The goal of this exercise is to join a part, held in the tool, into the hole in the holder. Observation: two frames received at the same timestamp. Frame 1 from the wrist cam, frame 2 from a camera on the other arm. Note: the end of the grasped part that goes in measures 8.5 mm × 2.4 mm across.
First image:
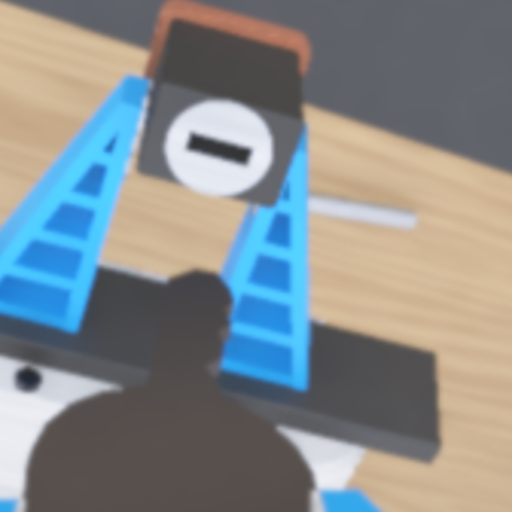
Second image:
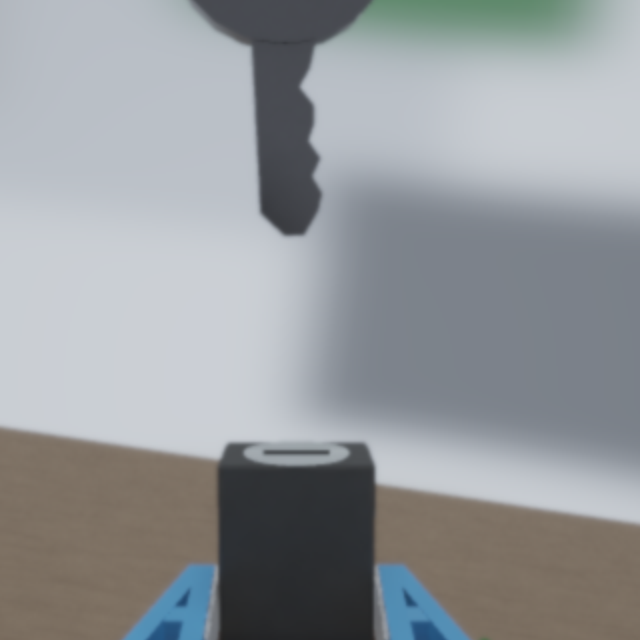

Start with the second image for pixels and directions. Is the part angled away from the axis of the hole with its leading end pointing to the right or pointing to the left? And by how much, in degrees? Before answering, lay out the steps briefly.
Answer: Leading end at [293, 236]
20 mm back along its center line: [286, 75]
If it were straight, that would be at [293, 75]
The difference has a component of 7.2 px to the left
At about 7.94 px/mm, that's 7.2 / 7.94 = 0.9 mm
Its back end leans asin(0.9 / 20) = 3° that way, so its leading end points to the right
Answer: Right, 3°
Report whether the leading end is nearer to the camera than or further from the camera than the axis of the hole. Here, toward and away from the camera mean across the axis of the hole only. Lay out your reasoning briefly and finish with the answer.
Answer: The second image: leading end at [293, 236], hole at [296, 452]
The first image: leading end at [204, 278], hole at [219, 149]
Let g be the gap along the axis, d the offset away from the second image's camera, and s the offset to the right in the second image
s ≈ -0.4 mm
In the second image it looks 27.9 mm out along the axis: 0.97 g + 0.23 d = 27.9
In the first image it looks 15.4 mm out along the axis: 0.46 g - 0.86 d + 0.2 s = 15.4
Solving: g = 29.3 mm, d = -2.3 mm
Answer: Nearer
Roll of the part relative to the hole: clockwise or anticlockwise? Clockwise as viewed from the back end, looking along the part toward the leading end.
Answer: Anticlockwise
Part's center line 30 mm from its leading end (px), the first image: [179, 446]
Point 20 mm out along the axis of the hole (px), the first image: [214, 223]
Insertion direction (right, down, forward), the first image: [0.06, -0.51, 0.86]
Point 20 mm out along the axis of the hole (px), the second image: [296, 306]
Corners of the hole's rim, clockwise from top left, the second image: [263, 450], [329, 450], [330, 455], [262, 455]
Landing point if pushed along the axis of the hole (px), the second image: [293, 456]
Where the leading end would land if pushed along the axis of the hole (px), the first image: [211, 162]
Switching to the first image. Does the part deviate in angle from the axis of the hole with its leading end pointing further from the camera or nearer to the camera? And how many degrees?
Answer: 0°
